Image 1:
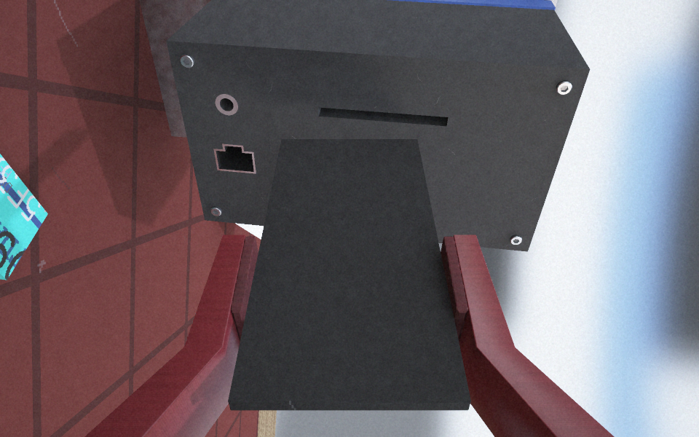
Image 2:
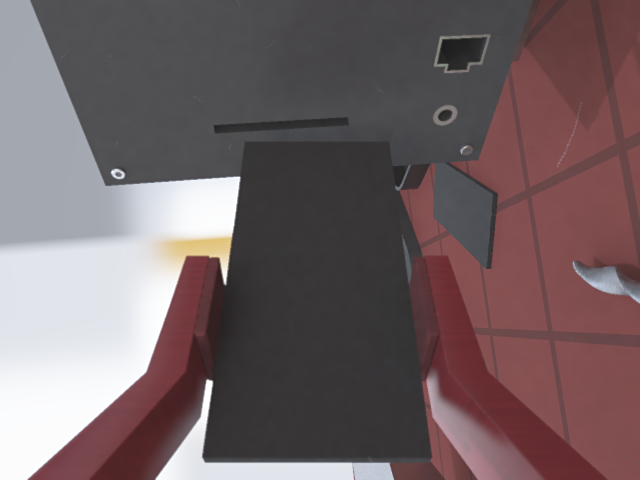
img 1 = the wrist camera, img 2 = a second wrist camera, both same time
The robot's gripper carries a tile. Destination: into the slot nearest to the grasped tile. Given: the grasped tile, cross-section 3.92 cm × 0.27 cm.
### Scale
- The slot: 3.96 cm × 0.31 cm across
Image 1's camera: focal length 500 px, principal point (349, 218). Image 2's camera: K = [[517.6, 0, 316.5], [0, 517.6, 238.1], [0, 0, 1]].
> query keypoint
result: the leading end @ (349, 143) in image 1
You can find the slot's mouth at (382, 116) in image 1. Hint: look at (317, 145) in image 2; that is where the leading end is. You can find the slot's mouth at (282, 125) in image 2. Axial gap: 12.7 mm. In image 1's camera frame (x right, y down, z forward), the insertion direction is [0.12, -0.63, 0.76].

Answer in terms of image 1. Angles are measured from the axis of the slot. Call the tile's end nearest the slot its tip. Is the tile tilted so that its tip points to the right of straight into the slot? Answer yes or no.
no

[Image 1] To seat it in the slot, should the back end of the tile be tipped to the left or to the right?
left

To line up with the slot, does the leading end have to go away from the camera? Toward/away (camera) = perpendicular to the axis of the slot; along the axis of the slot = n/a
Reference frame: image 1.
No

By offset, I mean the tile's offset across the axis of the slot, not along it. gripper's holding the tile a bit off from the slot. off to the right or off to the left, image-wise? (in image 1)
to the left

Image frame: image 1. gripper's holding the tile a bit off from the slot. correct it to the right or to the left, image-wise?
to the right

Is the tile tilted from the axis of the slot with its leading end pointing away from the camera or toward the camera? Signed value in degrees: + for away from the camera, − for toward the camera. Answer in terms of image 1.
1

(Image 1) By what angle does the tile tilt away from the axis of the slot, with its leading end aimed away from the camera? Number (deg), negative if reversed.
1
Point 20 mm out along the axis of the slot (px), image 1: (376, 151)
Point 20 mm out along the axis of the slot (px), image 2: (288, 171)
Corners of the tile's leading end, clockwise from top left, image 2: (244, 141), (389, 141), (388, 148), (245, 148)
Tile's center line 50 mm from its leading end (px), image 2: (317, 299)
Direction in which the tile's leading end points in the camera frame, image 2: [0.00, -0.77, 0.64]
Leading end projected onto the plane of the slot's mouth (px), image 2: (311, 116)
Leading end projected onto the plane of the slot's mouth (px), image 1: (354, 121)

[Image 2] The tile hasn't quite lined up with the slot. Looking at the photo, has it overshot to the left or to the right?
It has overshot to the right.

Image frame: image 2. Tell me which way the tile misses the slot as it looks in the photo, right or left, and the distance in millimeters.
Right, 9 millimeters
